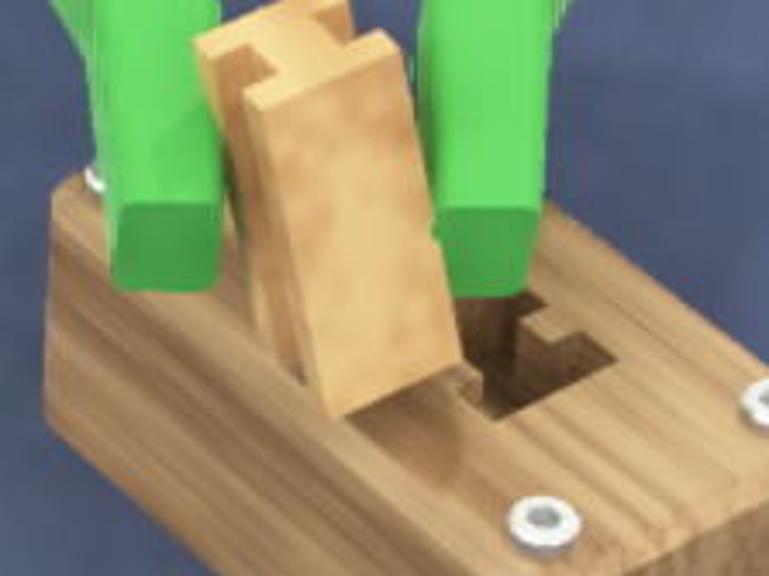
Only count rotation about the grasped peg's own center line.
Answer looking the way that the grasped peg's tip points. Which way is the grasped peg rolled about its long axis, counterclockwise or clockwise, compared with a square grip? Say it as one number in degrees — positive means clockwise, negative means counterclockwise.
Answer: -24
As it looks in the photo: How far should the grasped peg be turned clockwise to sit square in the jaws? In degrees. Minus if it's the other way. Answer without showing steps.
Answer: 24
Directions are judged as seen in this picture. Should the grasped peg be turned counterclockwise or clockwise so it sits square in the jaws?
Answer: Clockwise
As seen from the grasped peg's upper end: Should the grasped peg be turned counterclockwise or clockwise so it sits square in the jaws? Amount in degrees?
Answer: 24° clockwise
